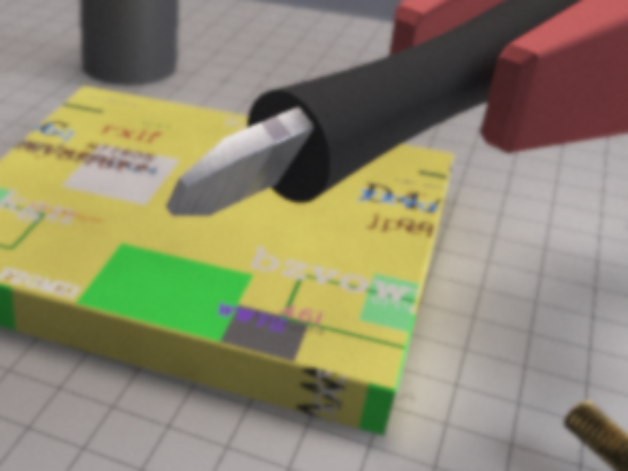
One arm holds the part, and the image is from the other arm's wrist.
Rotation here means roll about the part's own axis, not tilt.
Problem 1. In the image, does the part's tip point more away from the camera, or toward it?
toward
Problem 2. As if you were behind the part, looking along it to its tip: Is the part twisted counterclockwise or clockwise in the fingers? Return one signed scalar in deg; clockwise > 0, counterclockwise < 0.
-27.4
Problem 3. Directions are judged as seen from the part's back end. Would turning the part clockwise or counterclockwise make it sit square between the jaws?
clockwise
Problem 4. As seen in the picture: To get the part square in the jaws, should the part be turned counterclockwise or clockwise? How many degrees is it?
counterclockwise, 27.4 degrees
